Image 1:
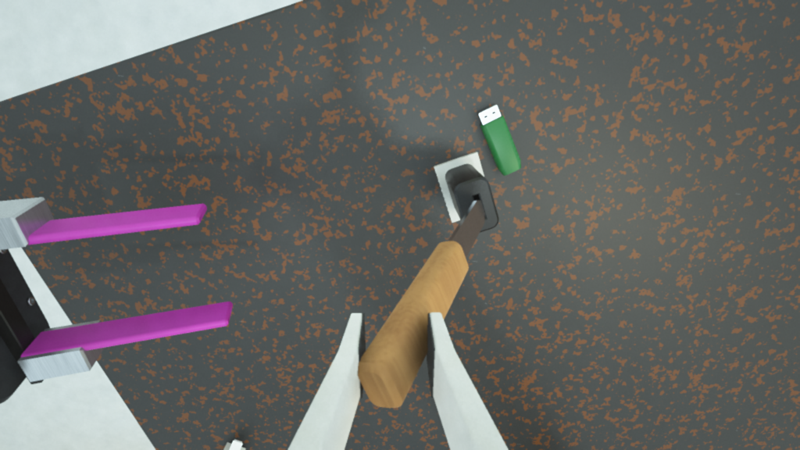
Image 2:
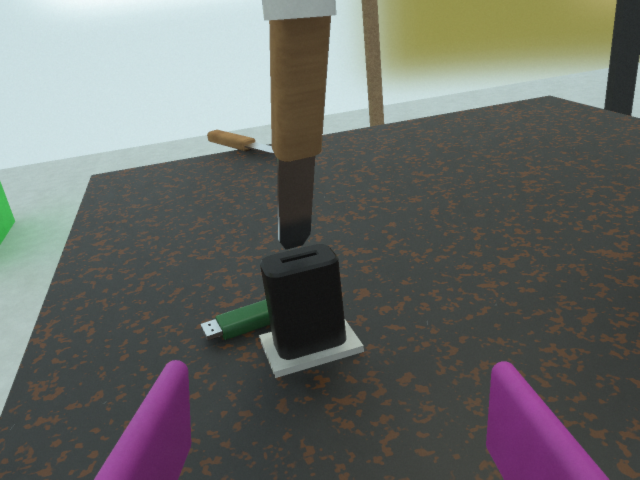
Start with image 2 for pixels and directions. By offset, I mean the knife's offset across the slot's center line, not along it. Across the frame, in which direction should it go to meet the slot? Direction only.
right
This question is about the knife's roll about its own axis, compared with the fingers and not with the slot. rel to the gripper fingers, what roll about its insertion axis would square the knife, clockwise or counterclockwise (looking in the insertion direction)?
clockwise
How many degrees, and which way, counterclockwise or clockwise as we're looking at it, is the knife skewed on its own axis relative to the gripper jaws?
24 degrees counterclockwise
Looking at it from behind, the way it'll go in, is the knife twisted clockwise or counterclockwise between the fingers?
counterclockwise
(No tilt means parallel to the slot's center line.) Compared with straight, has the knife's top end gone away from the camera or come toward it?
Toward
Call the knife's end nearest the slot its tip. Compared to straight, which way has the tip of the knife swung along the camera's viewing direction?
Away from the camera
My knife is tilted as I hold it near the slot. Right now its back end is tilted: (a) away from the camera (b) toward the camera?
b
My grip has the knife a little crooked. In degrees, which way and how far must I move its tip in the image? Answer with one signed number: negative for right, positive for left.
-6°
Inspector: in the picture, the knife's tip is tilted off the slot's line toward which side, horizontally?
Left
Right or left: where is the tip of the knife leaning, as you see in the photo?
left
